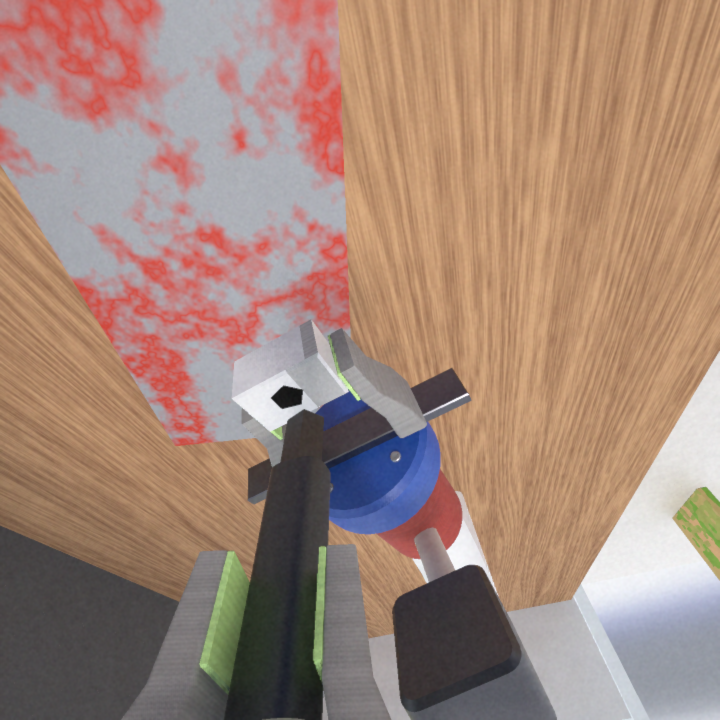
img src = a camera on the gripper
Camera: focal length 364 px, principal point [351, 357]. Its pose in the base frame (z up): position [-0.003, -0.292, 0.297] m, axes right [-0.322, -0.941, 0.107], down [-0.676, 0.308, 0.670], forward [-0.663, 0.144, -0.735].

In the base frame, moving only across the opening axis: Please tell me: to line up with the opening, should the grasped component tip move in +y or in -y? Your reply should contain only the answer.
+y
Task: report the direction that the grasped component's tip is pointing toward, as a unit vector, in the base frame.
[-0.13, -0.05, -0.99]
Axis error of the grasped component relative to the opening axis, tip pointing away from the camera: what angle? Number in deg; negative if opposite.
3
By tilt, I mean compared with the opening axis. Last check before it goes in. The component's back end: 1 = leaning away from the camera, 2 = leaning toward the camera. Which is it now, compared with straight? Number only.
2
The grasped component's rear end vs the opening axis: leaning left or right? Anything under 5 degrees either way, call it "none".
Left
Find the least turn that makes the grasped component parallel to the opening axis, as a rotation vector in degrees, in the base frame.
[9, -7, -1]
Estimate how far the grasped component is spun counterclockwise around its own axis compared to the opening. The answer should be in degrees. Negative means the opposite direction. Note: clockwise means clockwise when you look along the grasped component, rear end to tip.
-5
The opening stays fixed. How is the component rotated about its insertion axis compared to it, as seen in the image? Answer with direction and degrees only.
clockwise 5 degrees
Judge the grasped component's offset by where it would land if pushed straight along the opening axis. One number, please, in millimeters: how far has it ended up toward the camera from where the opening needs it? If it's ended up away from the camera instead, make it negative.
+3.1 mm
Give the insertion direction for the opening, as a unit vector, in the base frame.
[-0.02, 0.10, -0.99]
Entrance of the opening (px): [288, 397]
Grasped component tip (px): [306, 421]
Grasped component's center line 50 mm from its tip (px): [287, 598]
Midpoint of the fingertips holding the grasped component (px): [286, 576]
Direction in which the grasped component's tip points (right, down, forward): [-0.02, -0.59, 0.81]
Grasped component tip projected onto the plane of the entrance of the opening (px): [302, 389]
